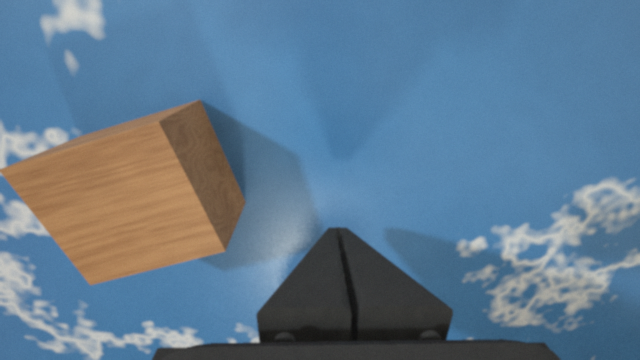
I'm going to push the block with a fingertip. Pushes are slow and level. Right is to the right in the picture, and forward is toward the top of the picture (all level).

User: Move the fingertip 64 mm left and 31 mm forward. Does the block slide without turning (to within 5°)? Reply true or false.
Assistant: false
